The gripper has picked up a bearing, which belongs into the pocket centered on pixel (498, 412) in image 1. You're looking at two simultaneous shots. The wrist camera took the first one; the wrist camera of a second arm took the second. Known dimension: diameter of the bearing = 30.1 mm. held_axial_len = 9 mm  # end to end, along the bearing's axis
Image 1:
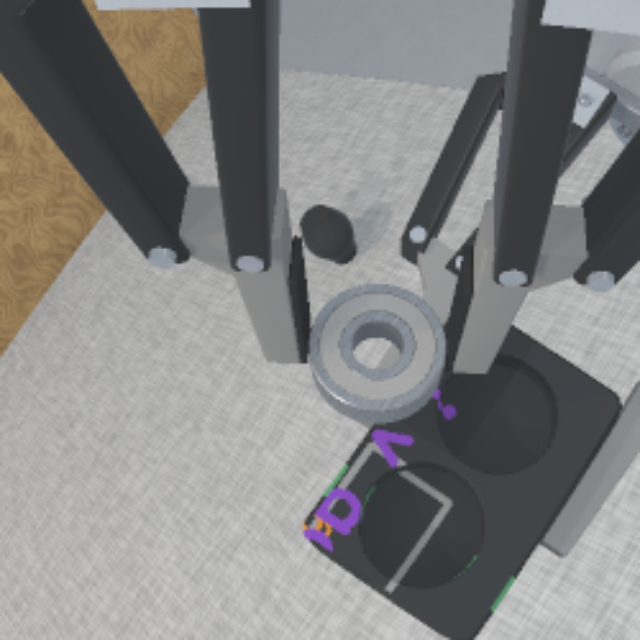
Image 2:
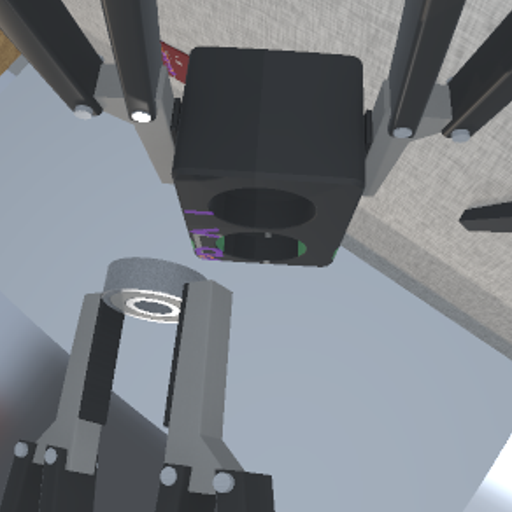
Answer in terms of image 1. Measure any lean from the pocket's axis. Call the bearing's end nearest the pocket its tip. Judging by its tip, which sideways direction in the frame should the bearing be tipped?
Right

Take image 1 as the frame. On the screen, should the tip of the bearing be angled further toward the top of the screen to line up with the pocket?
Yes

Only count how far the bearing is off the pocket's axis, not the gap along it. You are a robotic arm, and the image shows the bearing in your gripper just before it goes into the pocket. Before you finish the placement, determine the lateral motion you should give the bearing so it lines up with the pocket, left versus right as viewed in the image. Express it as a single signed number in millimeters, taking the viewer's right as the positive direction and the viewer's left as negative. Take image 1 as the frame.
+29.9 mm

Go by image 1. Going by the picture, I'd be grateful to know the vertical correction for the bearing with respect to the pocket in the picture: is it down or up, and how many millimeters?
Down, 7.7 mm
